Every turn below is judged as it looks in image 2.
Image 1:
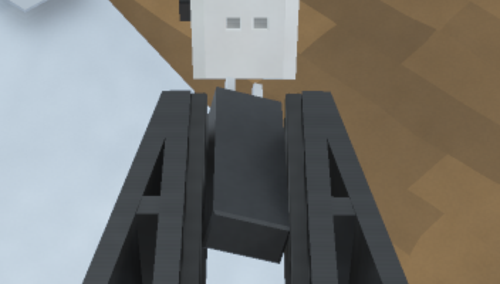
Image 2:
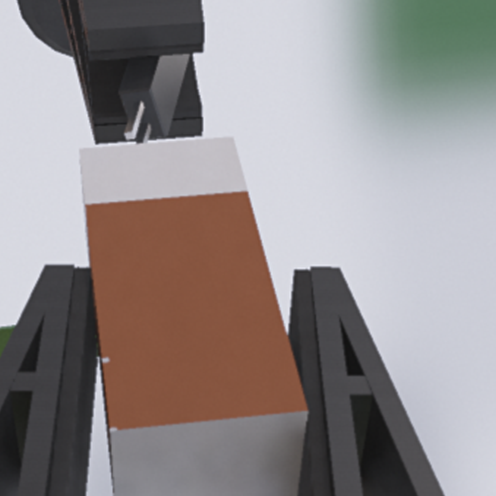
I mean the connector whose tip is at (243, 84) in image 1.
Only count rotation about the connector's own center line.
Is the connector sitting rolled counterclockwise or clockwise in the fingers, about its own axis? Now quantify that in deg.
Counterclockwise, 15°
